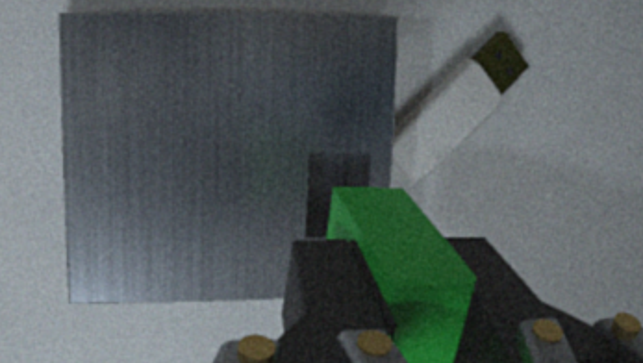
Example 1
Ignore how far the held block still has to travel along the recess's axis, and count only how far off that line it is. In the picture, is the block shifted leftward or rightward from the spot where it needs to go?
It's shifted leftward.
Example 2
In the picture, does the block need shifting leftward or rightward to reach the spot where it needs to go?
It needs shifting rightward.
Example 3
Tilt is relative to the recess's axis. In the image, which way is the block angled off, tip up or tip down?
Tip up
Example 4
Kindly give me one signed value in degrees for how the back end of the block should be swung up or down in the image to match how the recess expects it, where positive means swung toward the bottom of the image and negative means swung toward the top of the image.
-9.3°
